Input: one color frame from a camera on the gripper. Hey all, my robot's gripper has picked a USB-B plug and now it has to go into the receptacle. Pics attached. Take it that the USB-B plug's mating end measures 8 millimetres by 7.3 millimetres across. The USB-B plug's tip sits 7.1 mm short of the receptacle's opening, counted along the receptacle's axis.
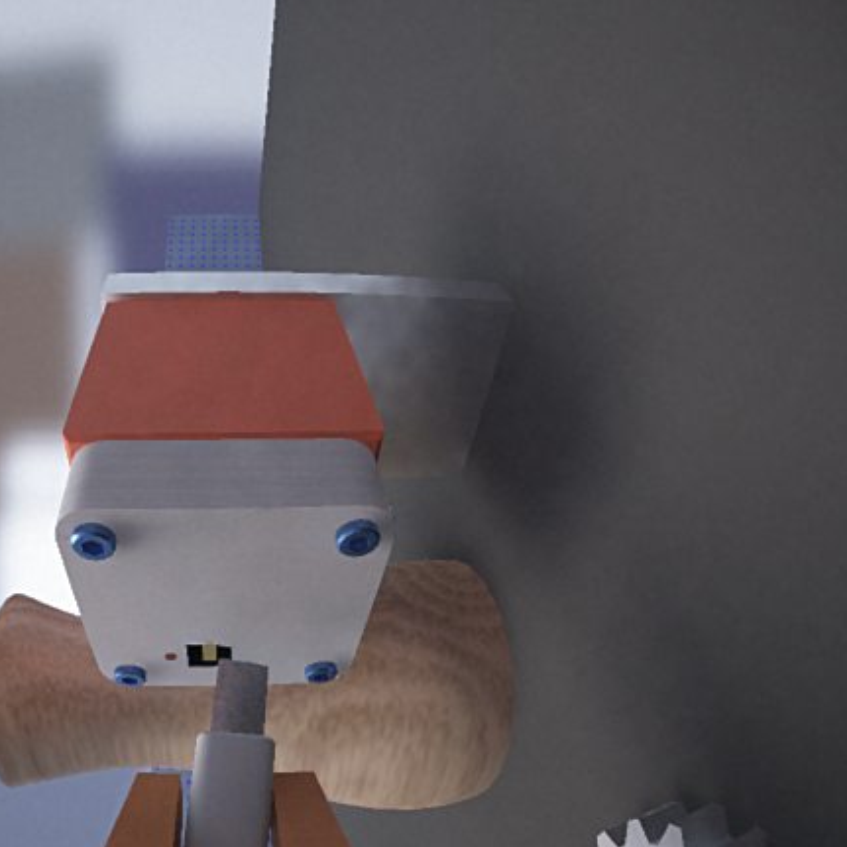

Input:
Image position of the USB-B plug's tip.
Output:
(243, 670)
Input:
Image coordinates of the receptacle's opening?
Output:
(209, 655)
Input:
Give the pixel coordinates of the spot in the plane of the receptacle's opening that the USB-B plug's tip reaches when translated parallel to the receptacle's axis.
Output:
(241, 631)
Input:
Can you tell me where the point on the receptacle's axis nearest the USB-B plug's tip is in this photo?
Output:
(209, 693)
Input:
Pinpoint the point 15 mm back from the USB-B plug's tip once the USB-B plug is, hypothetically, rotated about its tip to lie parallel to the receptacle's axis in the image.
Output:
(248, 762)
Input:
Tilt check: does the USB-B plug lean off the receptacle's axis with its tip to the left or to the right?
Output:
Right
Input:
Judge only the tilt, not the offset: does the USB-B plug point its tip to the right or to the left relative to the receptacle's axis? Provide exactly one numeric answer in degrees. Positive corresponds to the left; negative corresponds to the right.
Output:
-7.3
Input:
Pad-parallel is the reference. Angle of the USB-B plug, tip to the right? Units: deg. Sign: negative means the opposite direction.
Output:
+6.3
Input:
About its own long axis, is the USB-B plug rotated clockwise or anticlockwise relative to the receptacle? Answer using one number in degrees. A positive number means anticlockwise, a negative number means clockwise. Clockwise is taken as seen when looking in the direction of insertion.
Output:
0.0
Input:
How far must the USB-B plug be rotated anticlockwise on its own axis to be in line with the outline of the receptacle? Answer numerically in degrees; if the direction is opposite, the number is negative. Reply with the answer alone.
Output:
0.0
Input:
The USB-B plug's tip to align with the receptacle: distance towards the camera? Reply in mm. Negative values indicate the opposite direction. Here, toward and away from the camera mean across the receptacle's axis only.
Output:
-8
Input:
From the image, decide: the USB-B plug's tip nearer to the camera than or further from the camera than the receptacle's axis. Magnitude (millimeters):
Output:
8 mm nearer
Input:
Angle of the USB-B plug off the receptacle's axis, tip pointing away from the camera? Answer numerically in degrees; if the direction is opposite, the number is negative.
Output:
-5.2
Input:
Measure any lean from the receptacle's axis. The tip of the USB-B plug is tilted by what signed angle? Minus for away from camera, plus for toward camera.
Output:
+5.2°
